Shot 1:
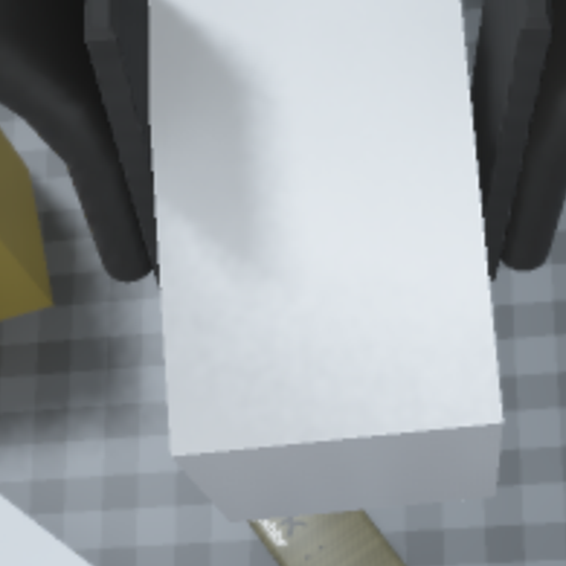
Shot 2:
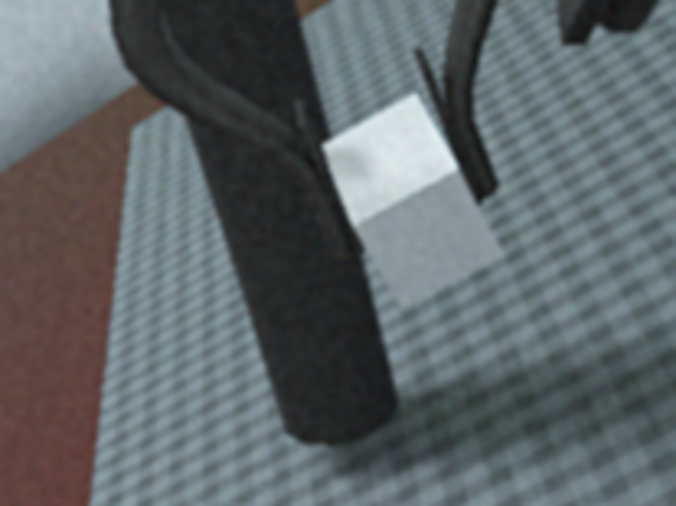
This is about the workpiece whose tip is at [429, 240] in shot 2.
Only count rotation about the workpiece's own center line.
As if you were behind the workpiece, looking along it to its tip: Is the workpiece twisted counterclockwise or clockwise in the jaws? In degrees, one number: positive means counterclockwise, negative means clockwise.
-5.4
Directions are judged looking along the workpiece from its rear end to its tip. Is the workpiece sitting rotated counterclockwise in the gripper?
no
